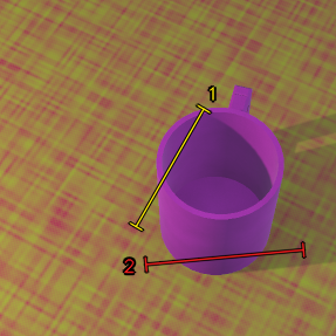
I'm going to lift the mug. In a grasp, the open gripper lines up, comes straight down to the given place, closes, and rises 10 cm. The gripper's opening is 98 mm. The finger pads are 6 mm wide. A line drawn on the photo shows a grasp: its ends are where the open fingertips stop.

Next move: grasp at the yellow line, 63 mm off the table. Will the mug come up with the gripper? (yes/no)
no
